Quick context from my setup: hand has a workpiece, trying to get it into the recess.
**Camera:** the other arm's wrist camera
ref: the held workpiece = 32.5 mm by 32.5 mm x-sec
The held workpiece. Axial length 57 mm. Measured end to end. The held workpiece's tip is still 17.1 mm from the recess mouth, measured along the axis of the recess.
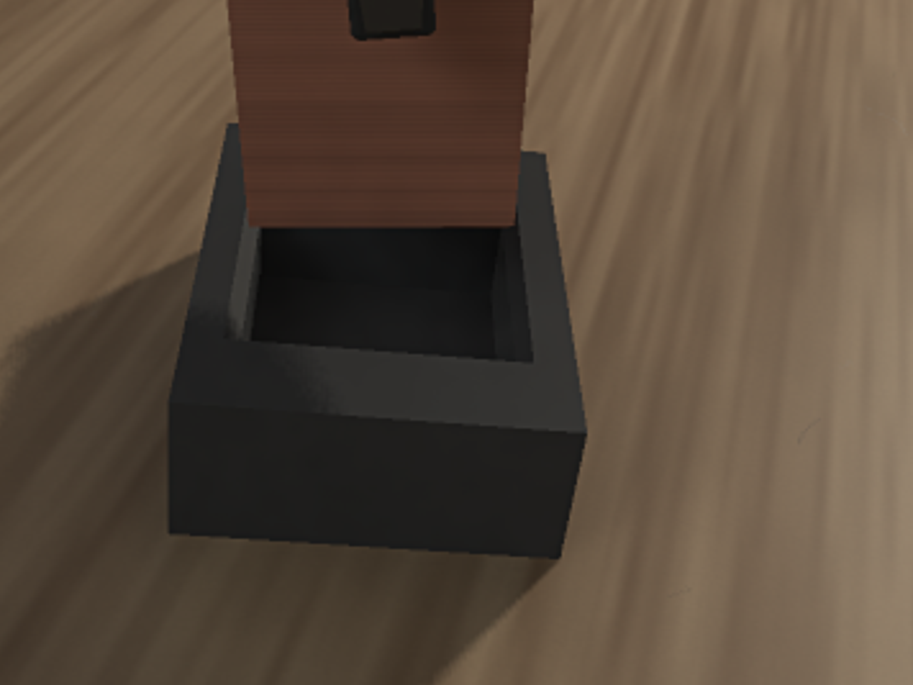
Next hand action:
Tilt the workpiece's top 4° right and 12° away from the camera, pivoting on its tip. Move the workpiece 1.8 mm right and 2.8 mm towards the camera. Then push it straight in.

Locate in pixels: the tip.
(381, 143)

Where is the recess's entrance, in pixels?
(382, 266)

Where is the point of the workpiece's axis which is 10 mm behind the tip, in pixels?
(380, 82)

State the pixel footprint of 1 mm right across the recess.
7.4

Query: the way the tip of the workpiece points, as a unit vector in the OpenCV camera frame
[-0.05, 0.66, 0.75]

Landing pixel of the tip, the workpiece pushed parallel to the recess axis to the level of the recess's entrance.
(370, 254)
